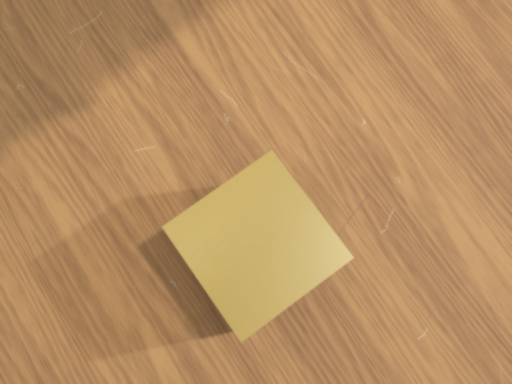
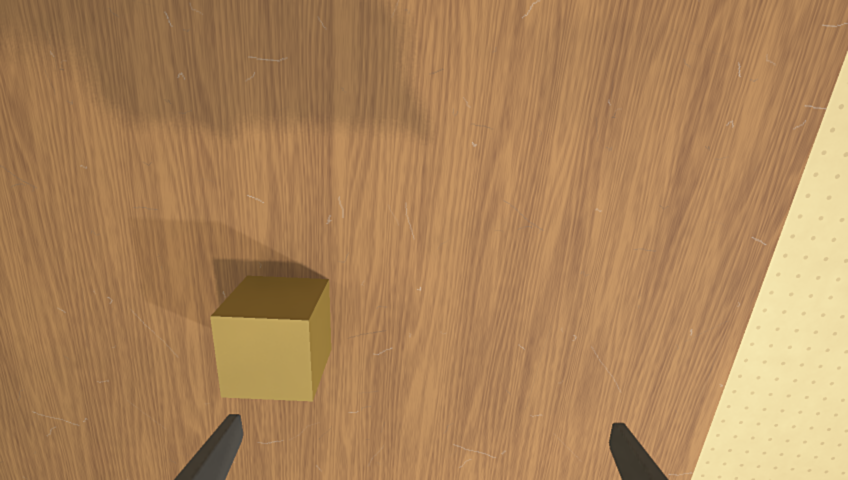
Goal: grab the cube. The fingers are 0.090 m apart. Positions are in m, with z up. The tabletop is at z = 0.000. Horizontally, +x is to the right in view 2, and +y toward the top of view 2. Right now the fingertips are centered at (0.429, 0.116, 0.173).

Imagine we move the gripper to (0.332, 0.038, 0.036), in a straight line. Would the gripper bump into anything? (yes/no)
no

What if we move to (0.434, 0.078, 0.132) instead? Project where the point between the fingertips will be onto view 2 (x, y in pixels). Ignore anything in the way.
(442, 432)

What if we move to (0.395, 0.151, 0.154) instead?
(294, 264)

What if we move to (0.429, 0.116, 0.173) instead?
(425, 429)

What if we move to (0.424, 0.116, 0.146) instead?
(409, 363)
